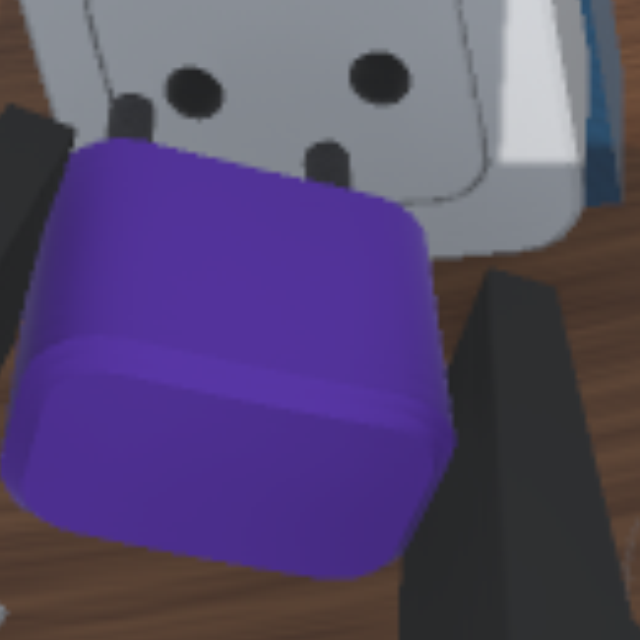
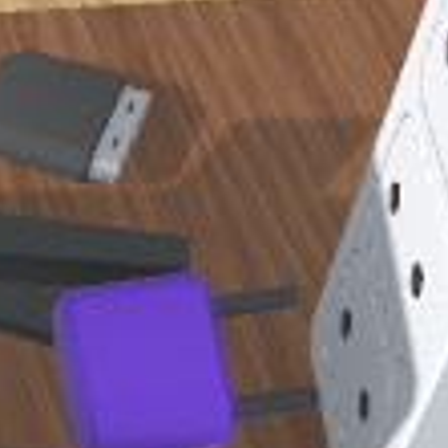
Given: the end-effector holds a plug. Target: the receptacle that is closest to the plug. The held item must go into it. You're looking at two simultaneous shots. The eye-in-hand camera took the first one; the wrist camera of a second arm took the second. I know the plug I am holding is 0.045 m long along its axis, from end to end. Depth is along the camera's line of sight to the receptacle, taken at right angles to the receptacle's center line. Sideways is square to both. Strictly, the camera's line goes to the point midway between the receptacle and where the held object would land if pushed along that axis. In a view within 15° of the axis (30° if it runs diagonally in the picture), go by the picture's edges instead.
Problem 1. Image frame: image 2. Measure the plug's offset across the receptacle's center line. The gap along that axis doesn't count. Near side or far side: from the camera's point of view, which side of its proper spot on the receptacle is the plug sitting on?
Far side

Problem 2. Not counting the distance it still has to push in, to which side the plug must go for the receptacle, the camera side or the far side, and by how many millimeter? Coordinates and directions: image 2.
To the camera side, 2 mm.

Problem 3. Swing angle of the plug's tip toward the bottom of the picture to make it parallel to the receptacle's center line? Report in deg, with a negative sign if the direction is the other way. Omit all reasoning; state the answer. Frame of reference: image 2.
12

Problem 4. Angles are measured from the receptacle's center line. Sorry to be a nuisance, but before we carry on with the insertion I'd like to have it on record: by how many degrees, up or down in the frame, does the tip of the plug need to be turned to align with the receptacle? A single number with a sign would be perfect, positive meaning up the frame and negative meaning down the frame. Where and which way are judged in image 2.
-12°

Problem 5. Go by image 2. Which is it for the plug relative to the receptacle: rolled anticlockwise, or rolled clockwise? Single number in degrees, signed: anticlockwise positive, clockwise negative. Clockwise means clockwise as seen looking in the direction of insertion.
-29

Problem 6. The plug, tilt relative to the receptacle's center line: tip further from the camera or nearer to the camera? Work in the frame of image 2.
Further
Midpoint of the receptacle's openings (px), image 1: (285, 86)
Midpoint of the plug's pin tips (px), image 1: (230, 133)
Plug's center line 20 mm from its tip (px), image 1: (227, 268)
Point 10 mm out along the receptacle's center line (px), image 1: (266, 138)
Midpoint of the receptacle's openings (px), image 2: (354, 364)
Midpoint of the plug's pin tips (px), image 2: (306, 345)
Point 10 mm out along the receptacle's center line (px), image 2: (300, 360)
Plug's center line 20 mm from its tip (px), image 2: (201, 361)
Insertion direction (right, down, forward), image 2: [1.00, 0.06, 0.00]
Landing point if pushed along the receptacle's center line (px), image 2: (351, 347)
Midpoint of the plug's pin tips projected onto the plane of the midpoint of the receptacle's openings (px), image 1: (248, 89)

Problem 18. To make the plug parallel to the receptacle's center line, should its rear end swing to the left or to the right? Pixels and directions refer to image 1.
Left

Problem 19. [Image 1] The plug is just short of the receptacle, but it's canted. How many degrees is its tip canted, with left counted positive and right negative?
+12°

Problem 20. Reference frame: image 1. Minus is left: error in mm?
-3 mm

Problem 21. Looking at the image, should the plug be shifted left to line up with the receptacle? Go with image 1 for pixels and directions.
No
